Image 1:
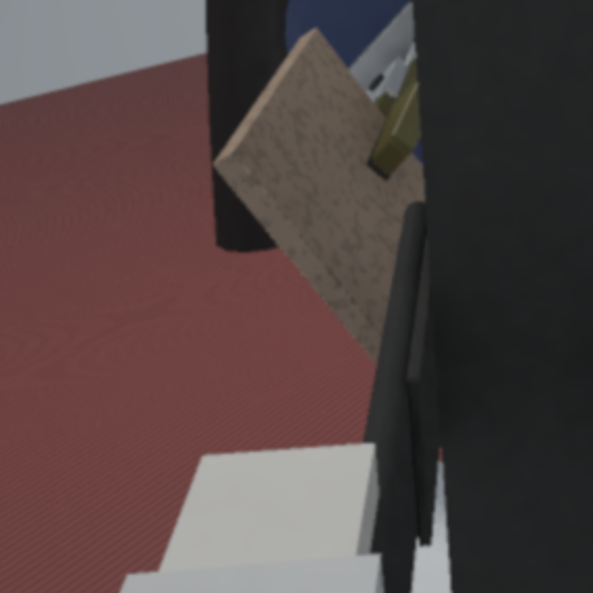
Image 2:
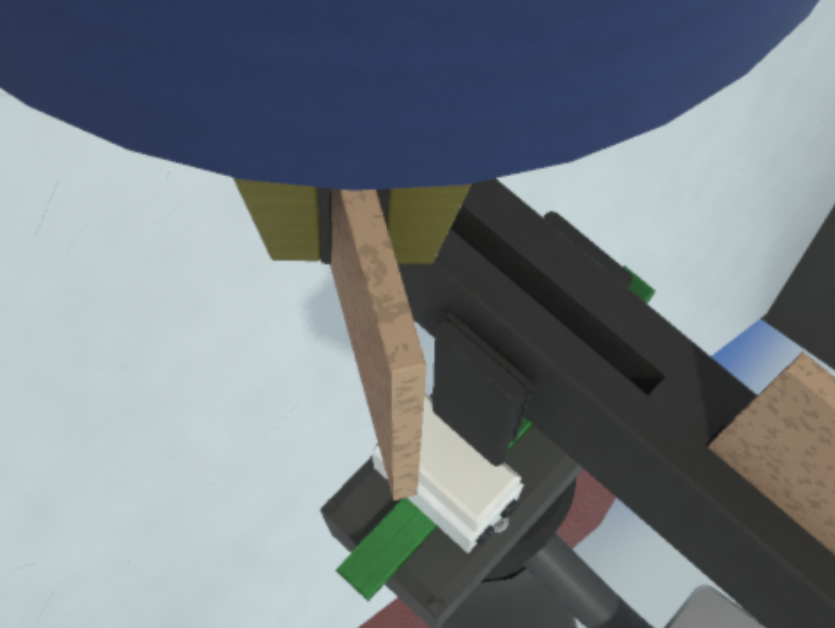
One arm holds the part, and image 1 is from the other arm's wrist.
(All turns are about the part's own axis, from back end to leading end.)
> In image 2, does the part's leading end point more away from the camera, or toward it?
away
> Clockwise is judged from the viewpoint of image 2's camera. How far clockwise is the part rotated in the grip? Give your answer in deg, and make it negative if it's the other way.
-14
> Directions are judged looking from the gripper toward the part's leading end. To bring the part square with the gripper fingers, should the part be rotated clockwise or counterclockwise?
clockwise
